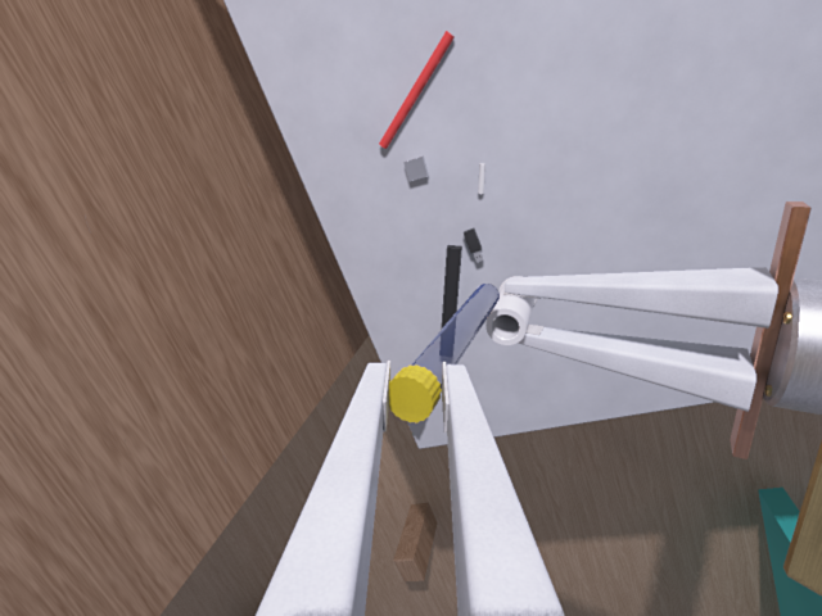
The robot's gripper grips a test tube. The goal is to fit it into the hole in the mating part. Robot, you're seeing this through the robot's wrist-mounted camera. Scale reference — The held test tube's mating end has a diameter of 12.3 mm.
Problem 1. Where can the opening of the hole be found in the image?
(505, 327)

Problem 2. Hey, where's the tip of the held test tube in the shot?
(487, 294)

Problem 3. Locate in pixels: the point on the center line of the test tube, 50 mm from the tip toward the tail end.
(459, 332)

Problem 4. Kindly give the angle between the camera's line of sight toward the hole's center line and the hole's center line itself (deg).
26°

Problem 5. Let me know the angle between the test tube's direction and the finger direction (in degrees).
21°

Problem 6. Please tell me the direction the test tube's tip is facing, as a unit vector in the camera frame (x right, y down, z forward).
[0.37, -0.32, 0.87]

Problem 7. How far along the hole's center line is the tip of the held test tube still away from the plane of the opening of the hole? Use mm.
5.3 mm

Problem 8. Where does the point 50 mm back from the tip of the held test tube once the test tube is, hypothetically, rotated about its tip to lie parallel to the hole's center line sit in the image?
(463, 337)

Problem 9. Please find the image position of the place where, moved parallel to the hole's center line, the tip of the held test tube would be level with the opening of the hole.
(489, 291)

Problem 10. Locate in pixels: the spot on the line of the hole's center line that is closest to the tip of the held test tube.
(504, 331)

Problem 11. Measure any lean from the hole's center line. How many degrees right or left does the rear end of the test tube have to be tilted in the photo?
3° right.

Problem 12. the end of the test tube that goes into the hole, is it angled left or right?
right

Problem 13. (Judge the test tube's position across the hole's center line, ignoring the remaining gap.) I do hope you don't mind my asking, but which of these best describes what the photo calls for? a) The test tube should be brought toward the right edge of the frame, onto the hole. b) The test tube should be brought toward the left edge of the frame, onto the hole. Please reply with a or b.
a

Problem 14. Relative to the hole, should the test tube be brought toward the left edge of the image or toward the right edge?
It should be brought toward the right edge.

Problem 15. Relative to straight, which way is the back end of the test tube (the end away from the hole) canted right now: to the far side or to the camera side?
Camera side

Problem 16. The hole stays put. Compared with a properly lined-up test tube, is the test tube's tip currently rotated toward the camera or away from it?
The tip is rotated 2° away from the camera.

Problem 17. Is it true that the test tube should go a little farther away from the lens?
Yes
